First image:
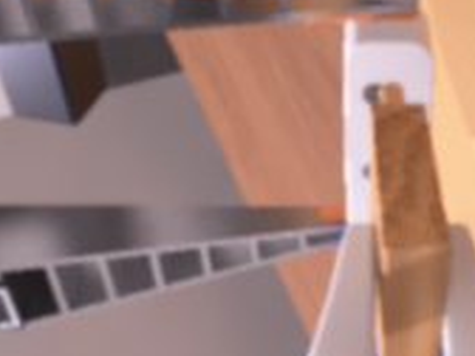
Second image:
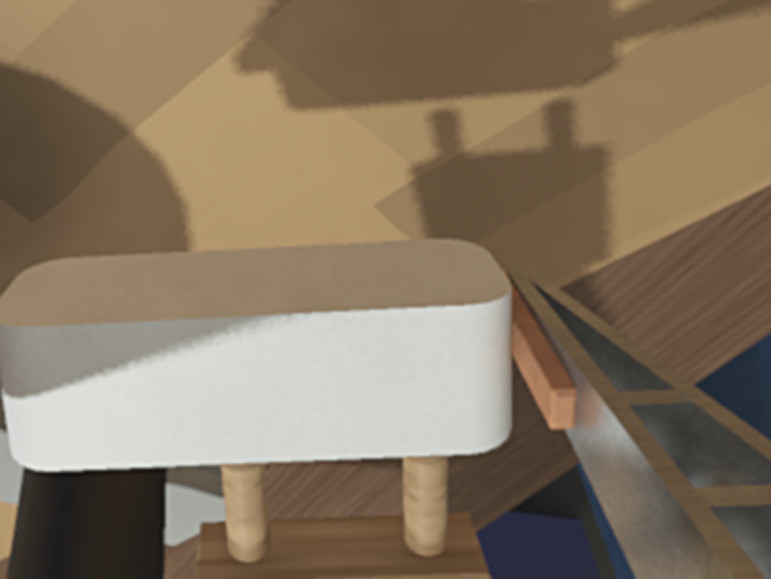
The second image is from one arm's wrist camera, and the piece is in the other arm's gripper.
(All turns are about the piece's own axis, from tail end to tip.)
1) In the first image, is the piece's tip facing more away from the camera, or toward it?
away
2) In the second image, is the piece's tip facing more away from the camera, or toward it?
toward
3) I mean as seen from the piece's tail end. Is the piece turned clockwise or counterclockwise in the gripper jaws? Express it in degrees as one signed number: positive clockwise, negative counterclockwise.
0
